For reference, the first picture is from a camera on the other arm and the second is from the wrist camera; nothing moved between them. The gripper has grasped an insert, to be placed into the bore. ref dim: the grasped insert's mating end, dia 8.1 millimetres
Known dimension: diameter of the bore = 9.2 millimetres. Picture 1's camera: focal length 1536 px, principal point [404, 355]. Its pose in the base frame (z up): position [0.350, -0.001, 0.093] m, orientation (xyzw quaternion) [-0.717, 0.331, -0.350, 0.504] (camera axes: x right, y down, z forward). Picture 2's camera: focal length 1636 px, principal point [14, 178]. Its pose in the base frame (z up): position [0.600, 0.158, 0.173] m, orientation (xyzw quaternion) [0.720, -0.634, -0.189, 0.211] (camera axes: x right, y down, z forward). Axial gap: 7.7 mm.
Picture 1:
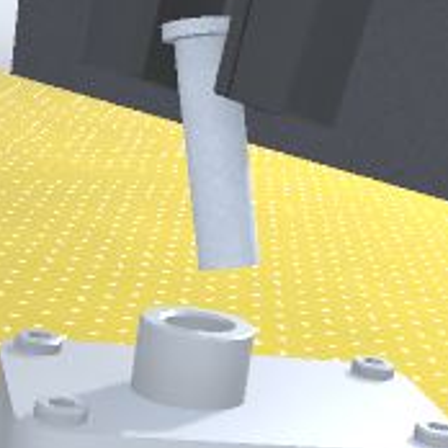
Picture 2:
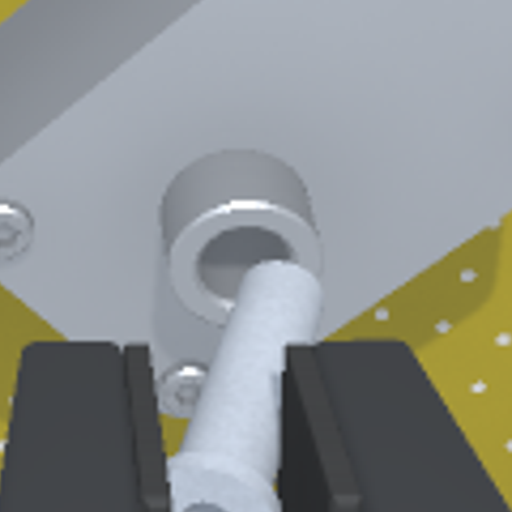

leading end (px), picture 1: [229, 267]
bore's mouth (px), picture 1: [197, 320]
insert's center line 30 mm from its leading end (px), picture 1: [205, 40]
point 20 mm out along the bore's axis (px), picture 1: [218, 173]
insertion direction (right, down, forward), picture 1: [-0.17, 0.95, 0.25]
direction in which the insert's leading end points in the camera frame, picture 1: [0.10, 0.99, 0.09]
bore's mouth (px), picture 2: [245, 268]
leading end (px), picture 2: [281, 297]
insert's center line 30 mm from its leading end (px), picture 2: [214, 504]
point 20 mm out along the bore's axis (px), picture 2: [271, 401]
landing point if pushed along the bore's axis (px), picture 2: [271, 250]
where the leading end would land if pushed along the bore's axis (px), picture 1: [221, 323]
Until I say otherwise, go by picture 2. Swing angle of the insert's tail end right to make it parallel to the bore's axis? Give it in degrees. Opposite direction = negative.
16.8
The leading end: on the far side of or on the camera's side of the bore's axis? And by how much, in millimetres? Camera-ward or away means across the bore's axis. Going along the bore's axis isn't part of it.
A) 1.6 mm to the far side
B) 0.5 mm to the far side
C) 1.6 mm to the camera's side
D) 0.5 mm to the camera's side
C
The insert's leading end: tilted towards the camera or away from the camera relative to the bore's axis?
away
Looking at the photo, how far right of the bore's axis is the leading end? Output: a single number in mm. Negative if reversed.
2.8
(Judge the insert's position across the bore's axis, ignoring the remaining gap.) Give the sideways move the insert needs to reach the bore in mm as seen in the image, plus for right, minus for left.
-2.8 mm
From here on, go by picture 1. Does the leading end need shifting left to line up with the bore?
yes
